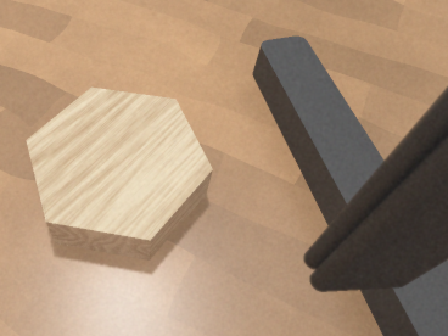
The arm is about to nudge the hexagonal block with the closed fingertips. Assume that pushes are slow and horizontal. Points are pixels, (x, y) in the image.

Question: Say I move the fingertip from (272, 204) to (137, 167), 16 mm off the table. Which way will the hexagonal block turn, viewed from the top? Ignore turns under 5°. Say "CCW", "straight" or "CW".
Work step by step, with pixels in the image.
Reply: In the image, it goes mostly left.
The center of mass is at (118, 167). Projected to the push's height, it's at (117, 160).
The push's line passes through the center of mass.
Pushing left, through the center of mass, slides it with almost no turn.
Answer: straight
